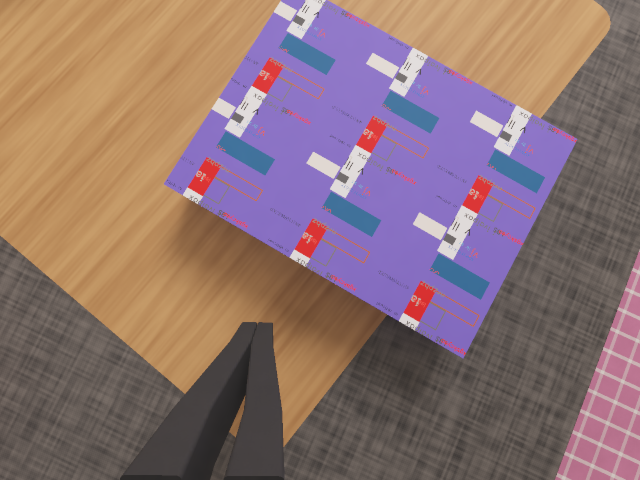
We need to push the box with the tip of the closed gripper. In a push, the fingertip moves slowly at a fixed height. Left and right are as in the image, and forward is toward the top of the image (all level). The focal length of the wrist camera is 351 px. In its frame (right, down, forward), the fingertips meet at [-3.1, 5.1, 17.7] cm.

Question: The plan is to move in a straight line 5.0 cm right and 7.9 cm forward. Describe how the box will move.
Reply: It slides along with almost no turn.
